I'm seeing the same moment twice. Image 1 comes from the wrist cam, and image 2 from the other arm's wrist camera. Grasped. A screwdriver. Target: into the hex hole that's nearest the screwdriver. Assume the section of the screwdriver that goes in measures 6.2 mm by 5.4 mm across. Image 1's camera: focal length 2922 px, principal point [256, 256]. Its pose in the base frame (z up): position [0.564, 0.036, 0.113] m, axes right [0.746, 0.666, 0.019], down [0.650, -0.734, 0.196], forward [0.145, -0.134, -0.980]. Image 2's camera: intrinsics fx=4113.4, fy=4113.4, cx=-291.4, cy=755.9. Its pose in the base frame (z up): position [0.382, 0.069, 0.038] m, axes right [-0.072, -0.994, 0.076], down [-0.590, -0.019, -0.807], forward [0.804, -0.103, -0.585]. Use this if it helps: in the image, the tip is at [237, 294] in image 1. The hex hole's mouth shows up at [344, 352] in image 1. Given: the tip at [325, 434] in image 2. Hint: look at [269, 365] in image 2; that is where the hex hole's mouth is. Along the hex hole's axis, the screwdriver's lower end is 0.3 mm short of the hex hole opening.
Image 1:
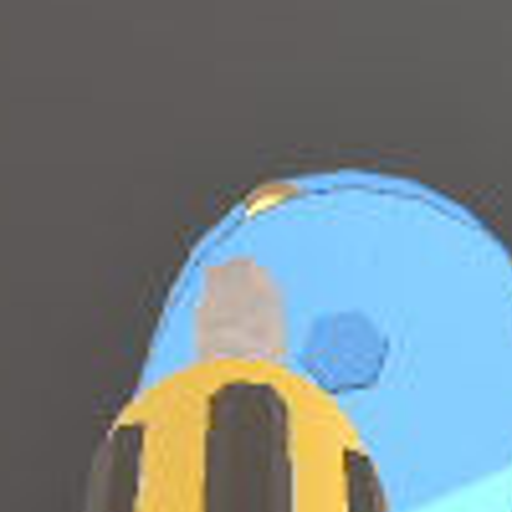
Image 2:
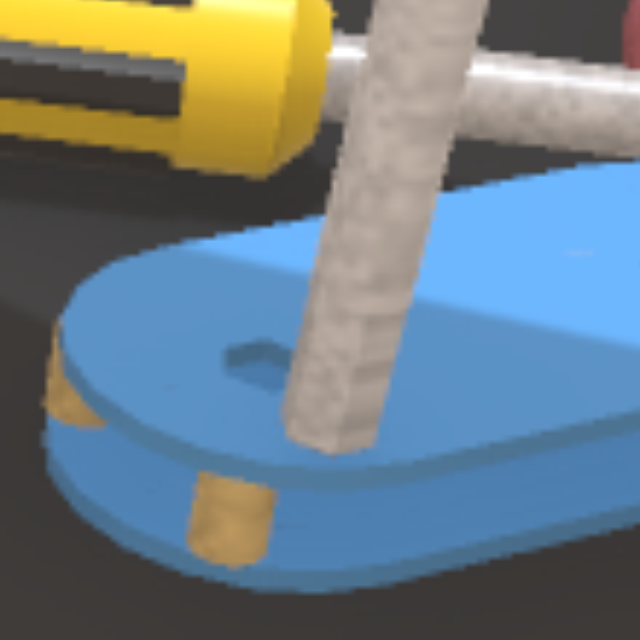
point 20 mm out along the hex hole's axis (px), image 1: [359, 422]
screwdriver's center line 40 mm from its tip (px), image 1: [232, 473]
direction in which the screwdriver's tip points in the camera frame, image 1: [0.00, -0.25, 0.97]
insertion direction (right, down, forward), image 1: [-0.02, -0.20, 0.98]
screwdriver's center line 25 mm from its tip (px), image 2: [416, 63]
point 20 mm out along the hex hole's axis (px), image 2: [320, 79]
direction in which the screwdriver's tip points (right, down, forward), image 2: [-0.13, 0.82, 0.56]
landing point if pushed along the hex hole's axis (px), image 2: [324, 438]
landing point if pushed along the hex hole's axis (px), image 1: [237, 293]
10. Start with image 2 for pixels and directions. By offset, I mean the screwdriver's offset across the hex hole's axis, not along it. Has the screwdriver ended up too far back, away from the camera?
No
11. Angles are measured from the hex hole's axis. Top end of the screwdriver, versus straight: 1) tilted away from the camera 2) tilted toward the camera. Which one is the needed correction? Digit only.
2
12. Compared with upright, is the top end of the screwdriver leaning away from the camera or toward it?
away
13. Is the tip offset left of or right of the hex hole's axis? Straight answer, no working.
right
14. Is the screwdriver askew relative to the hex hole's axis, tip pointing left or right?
left
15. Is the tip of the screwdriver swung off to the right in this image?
No.
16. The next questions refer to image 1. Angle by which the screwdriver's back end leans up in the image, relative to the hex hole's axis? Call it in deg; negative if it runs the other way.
-3.0
